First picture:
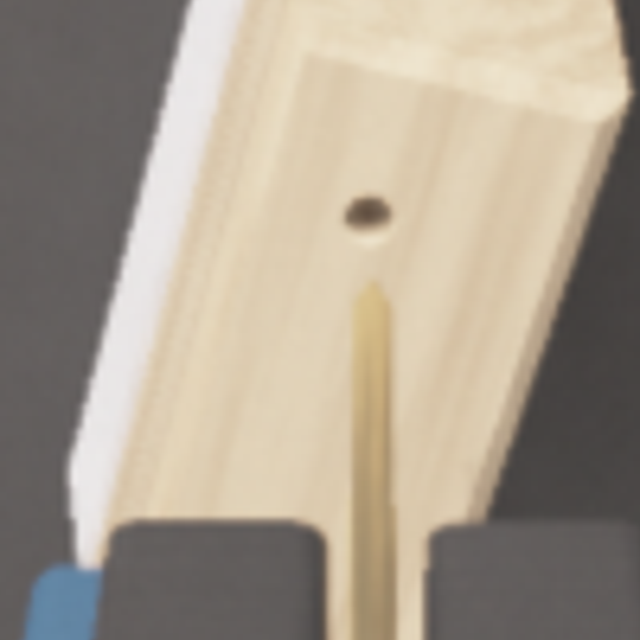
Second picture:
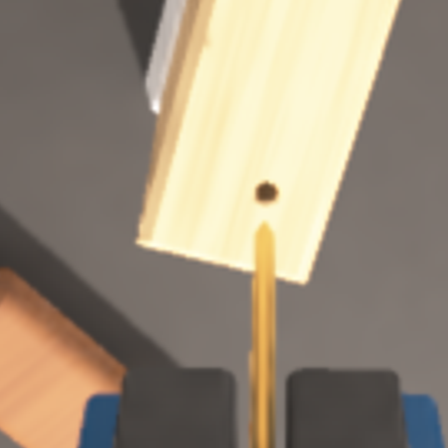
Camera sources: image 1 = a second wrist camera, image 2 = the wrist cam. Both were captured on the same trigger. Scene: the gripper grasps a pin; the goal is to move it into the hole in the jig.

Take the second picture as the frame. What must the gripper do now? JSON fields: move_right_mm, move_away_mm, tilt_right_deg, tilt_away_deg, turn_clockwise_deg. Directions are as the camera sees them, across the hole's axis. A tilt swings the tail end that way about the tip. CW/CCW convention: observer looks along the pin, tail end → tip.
{"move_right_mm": 0.1, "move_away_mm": 0.1, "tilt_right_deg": 0, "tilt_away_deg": 0, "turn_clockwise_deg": 0}

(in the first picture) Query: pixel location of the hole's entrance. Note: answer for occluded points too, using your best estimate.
[369, 219]

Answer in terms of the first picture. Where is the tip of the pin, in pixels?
[372, 279]

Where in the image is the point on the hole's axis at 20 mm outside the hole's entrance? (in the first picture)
[368, 405]

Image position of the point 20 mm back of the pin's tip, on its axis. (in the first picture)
[372, 481]

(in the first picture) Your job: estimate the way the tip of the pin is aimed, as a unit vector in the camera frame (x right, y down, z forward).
[0.00, -0.47, 0.88]

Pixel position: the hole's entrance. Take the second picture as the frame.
[265, 193]

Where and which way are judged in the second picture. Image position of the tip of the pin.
[264, 221]

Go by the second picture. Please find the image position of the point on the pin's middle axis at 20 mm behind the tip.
[263, 323]

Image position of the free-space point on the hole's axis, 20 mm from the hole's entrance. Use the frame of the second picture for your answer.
[265, 287]

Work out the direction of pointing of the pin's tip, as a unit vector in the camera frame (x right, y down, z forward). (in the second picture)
[0.01, -0.47, 0.89]

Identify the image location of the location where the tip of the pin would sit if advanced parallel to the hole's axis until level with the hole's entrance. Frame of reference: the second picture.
[264, 192]

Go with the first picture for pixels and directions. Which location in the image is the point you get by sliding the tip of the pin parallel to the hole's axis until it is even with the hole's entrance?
[372, 221]

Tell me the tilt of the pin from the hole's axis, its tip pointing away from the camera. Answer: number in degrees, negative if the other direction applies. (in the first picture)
0

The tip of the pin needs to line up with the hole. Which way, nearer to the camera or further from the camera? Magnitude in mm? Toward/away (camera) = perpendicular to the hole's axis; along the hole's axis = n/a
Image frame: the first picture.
Nearer, 0.1 mm
